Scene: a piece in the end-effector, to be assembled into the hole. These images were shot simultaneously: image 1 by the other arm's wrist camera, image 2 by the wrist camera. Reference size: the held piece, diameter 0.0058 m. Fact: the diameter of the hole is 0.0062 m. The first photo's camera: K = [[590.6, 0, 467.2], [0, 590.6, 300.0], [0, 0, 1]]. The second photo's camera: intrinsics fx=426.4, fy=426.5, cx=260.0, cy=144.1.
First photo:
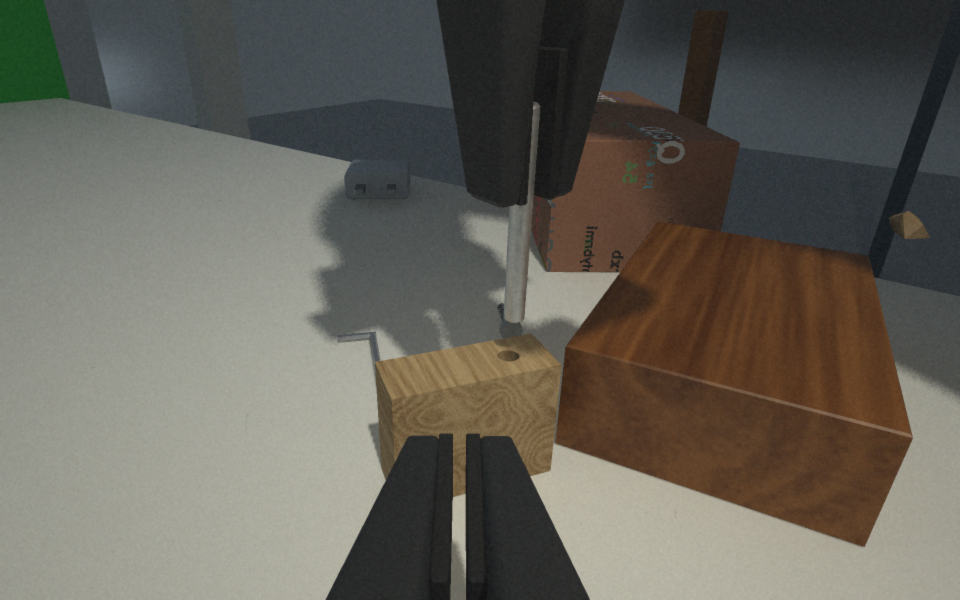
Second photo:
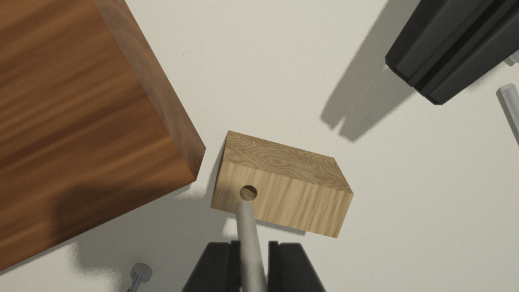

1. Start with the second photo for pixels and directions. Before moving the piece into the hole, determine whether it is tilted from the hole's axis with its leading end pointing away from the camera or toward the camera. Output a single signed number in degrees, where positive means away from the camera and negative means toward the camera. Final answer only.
4
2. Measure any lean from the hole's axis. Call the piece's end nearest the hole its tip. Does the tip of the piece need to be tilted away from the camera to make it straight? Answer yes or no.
no
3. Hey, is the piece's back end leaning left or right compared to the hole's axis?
Right
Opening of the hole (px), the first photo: (508, 354)
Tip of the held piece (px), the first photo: (513, 318)
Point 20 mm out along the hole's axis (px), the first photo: (511, 291)
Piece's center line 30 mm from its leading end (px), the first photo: (520, 219)
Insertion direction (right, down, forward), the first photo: [-0.02, 0.90, 0.44]
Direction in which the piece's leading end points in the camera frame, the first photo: [-0.01, 0.85, 0.53]
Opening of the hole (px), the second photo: (248, 193)
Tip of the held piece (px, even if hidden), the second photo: (244, 208)
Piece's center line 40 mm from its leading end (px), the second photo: (252, 271)
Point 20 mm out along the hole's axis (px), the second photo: (248, 220)
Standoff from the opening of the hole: 11.4 mm
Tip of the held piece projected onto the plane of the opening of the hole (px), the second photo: (244, 193)
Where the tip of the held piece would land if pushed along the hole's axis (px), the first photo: (511, 353)
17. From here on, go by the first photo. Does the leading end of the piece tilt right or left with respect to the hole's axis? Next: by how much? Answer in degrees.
0°
